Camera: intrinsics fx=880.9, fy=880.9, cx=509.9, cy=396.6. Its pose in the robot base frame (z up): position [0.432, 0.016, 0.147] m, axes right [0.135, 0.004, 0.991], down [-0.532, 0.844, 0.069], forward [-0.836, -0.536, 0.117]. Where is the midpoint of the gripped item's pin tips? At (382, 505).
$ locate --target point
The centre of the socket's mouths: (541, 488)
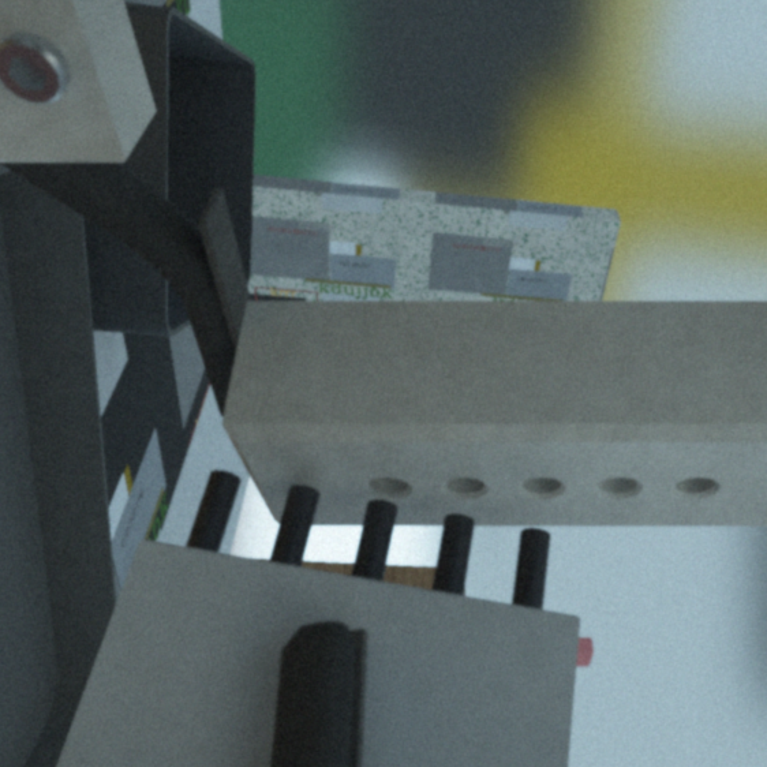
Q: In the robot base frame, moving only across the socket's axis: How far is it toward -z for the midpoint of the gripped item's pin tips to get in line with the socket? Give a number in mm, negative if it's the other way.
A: -16.2
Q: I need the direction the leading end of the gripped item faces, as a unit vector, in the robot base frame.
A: [0.03, -0.99, 0.12]
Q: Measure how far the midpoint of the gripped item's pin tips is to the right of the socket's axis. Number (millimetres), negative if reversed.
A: -16.3
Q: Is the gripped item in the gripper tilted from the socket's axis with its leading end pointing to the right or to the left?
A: Right
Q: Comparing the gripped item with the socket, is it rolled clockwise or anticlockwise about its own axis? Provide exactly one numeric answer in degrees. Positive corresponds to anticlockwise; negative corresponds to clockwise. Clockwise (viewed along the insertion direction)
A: -10
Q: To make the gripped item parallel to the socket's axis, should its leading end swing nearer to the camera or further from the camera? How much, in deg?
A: Further, 1°
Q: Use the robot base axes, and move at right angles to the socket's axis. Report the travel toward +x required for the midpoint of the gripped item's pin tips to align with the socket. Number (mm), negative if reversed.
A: 1.6
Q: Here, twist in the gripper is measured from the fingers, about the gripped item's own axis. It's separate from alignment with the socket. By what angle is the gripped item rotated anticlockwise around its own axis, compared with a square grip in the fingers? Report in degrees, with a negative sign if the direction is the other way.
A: -29
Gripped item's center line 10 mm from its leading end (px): (362, 600)
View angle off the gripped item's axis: 67°
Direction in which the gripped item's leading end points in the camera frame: [0.12, -0.84, 0.52]
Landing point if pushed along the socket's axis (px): (384, 486)
